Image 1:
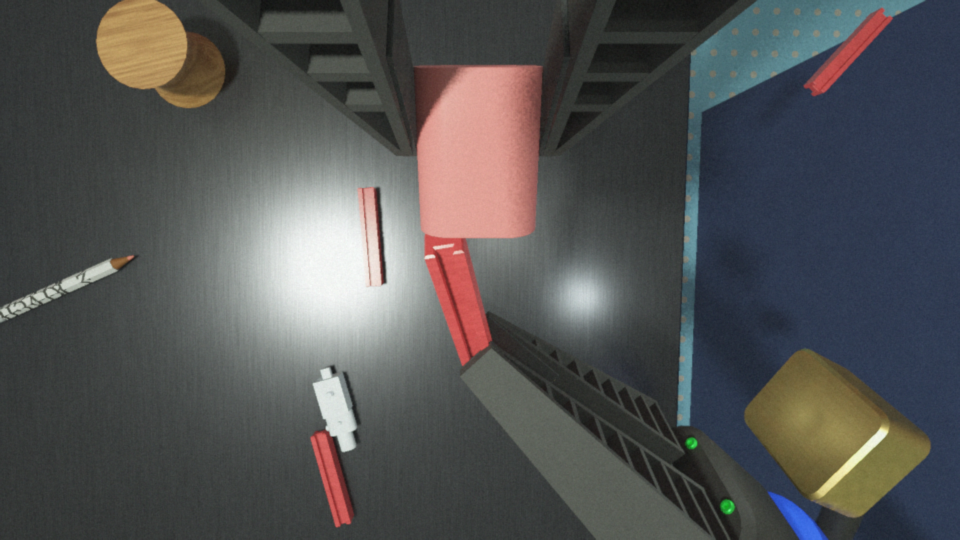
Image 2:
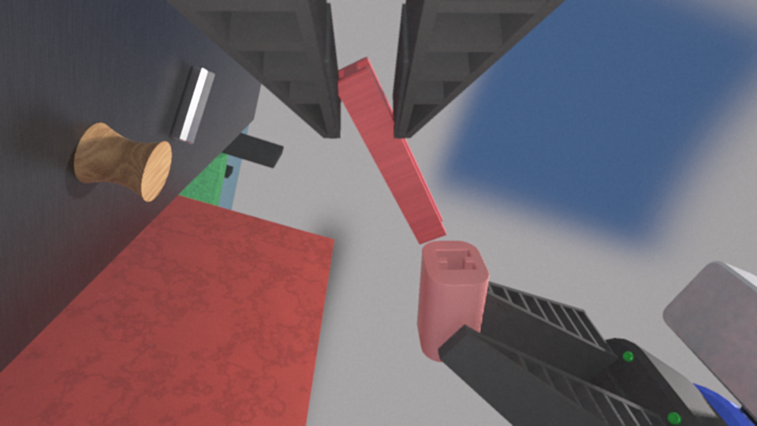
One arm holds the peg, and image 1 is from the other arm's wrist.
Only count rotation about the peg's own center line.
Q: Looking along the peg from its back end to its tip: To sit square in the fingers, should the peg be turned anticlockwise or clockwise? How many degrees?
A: Clockwise, 2°

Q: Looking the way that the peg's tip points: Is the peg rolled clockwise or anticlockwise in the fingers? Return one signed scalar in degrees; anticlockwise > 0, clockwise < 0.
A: 2
